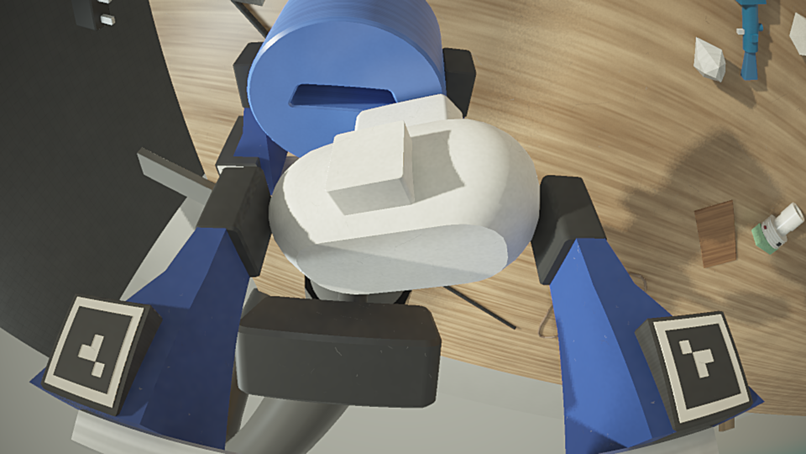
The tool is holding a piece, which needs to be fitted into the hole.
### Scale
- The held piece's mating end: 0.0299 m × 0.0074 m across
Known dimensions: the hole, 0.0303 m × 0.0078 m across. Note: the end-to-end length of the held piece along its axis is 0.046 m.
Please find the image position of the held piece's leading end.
[404, 112]
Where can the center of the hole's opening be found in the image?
[344, 98]
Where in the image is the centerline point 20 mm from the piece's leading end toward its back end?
[402, 166]
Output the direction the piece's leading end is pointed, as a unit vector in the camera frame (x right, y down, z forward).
[0.02, -0.83, 0.55]
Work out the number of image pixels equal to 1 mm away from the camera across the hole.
2.8
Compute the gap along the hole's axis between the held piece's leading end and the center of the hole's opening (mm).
1.5
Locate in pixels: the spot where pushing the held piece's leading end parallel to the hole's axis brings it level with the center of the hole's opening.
[404, 108]
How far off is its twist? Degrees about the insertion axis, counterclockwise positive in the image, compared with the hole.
+23.2
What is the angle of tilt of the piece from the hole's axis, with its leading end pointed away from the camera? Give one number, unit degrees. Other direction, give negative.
2.3
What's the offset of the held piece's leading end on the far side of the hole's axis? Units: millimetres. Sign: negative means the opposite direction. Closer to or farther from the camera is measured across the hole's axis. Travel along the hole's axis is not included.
1.2
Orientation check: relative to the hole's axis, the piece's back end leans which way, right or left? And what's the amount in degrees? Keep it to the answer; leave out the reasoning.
0.0°
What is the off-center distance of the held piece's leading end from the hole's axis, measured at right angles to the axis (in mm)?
16.5
